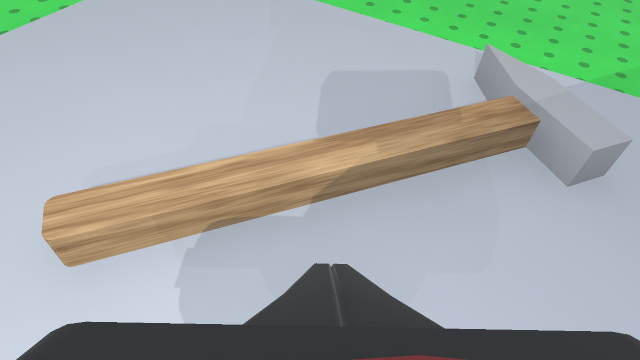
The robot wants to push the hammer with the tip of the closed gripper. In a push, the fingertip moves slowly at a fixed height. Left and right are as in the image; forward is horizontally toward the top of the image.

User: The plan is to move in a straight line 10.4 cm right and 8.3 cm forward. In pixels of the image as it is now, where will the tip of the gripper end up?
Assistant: (533, 131)

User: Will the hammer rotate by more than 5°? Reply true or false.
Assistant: false

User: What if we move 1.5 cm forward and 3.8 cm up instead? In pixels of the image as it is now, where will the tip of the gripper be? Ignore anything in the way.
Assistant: (337, 169)

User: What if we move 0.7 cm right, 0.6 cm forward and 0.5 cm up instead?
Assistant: (349, 251)
